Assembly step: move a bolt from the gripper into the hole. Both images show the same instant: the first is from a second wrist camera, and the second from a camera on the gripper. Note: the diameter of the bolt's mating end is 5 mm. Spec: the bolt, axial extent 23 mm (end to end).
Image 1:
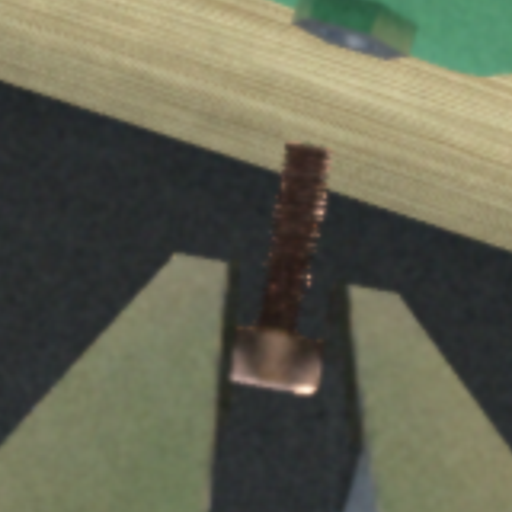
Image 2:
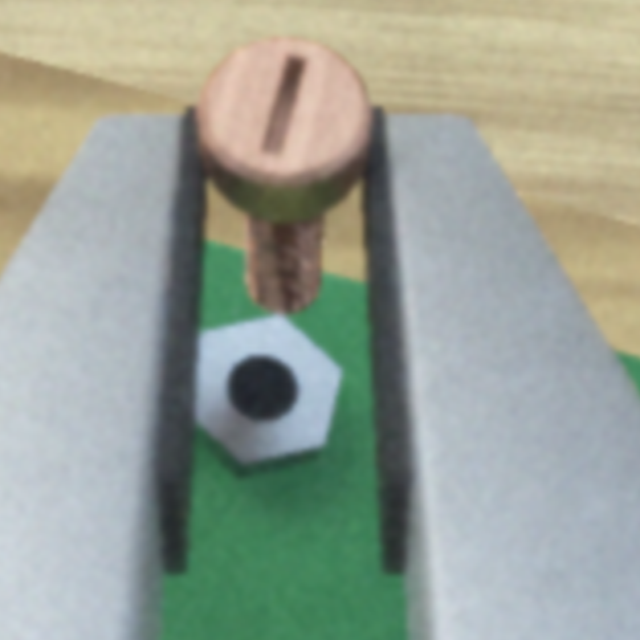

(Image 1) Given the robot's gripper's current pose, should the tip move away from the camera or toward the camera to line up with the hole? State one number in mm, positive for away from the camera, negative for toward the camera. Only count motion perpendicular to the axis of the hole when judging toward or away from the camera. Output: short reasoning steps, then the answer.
Image 1: tip at (309, 146), hole at (348, 39)
Image 2: tip at (284, 283), hole at (262, 387)
Let g be the gap along the axis, d the offset away from image 1's camera, and s the offset to the right in image 1
s ≈ -0.3 mm
In image 1 it looks 10.9 mm out along the axis: 0.98 g + 0.18 d = 10.9
In image 2 it looks 7.1 mm out along the axis: 0.41 g + 0.85 d - 0.32 s = 7.1
Solving: g = 10.5 mm, d = 3.2 mm
Answer: -3.2
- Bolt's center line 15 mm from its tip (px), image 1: (282, 300)
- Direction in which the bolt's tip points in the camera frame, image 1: [0.18, -0.98, 0.05]
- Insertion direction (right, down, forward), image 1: [0.31, -0.95, 0.03]
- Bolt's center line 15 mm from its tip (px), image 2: (284, 175)
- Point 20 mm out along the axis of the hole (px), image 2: (304, 258)
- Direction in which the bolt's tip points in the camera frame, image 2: [0.00, 0.44, 0.90]
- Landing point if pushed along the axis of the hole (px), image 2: (264, 348)
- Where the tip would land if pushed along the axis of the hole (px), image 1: (343, 44)

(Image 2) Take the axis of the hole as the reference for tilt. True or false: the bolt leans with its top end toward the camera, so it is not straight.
True

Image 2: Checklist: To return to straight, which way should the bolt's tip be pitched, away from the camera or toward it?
The tip should be pitched 4° toward the camera.
